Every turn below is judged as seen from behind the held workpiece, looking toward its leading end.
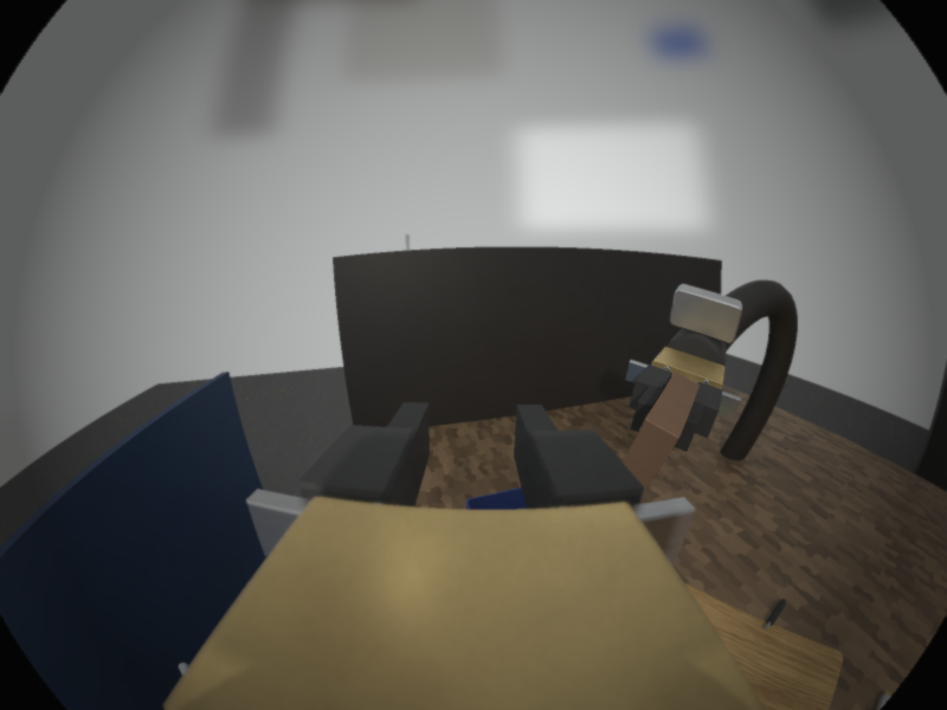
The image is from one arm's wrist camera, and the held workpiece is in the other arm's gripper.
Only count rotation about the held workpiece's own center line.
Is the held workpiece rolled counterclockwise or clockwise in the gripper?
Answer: counterclockwise
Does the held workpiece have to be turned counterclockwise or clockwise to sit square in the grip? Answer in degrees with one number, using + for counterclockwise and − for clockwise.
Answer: -8
